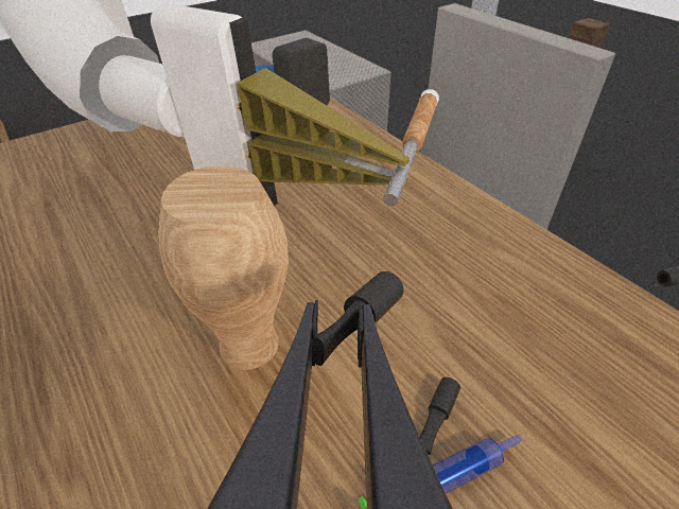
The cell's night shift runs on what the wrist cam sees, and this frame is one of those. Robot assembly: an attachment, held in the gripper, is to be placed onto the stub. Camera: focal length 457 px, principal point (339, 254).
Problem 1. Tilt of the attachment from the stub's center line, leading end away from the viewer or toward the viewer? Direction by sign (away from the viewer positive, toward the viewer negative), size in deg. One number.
12
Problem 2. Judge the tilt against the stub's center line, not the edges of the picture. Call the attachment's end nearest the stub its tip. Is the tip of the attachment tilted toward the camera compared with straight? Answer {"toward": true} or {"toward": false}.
{"toward": false}
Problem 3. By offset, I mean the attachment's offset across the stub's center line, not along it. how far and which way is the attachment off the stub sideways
12.4 mm right
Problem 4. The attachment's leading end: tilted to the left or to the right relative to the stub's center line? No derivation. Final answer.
Right
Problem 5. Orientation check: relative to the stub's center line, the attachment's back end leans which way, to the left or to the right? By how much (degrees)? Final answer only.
Left, 19°
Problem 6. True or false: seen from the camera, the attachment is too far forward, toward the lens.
True
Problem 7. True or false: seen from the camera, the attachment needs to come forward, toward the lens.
False
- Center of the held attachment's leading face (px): (388, 286)
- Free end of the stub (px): (390, 200)
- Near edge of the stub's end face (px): (392, 194)
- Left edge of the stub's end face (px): (383, 197)
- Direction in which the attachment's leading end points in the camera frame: [0.55, -0.37, 0.75]
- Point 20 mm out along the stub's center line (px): (381, 223)
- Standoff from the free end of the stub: 60.2 mm
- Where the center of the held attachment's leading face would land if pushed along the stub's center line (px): (415, 202)
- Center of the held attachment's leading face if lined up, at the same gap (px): (358, 281)
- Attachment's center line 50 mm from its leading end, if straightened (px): (355, 389)
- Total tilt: 22°
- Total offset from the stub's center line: 12.9 mm
